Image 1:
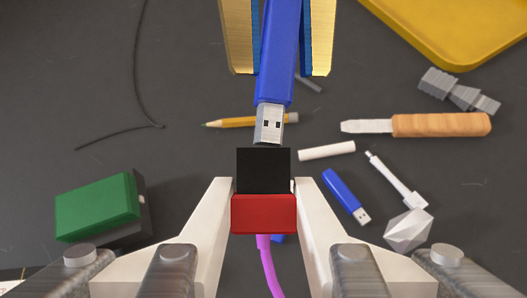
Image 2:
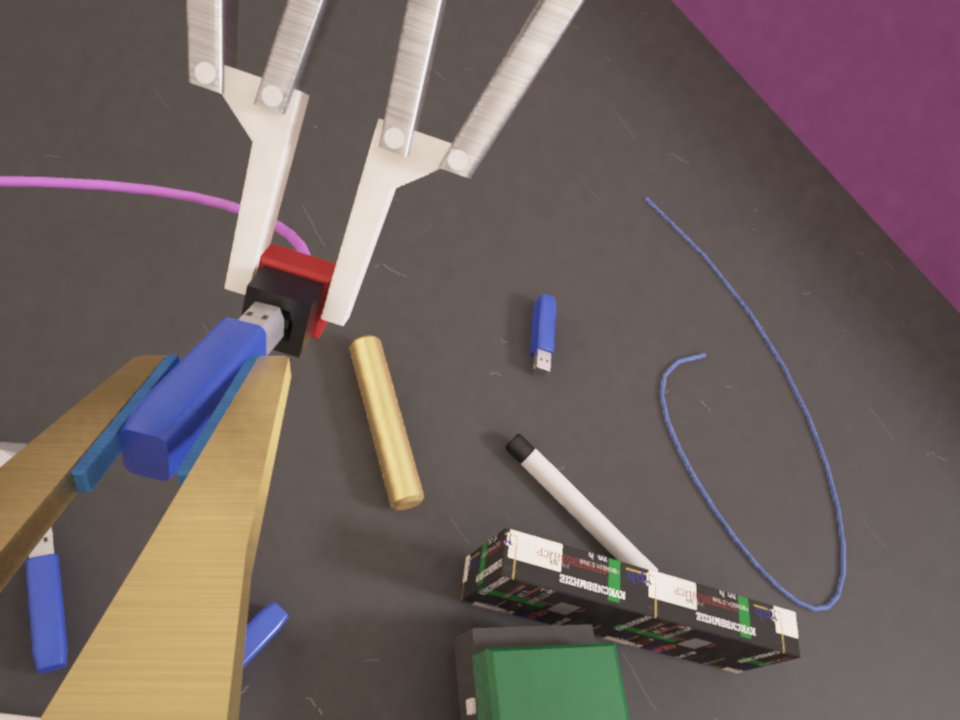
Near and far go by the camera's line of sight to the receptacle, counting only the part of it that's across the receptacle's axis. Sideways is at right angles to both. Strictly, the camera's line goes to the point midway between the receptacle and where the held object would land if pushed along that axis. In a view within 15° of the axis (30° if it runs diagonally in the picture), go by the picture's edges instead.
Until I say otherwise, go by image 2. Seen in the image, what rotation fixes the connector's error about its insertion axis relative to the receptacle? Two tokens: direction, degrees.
clockwise 7.9

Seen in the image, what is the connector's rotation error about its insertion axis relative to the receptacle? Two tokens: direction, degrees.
anticlockwise 7.9

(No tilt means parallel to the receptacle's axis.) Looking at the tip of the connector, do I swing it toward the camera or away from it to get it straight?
Away

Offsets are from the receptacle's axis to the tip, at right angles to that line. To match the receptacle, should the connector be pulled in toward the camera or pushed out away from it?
Pushed out

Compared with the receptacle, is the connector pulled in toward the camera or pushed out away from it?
Pulled in

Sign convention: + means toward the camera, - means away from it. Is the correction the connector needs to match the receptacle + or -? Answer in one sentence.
The correction is -.

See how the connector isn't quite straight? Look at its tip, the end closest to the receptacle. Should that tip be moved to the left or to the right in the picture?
Left

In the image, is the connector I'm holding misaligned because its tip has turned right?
Yes

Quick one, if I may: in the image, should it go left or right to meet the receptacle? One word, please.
right

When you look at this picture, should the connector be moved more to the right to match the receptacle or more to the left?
right
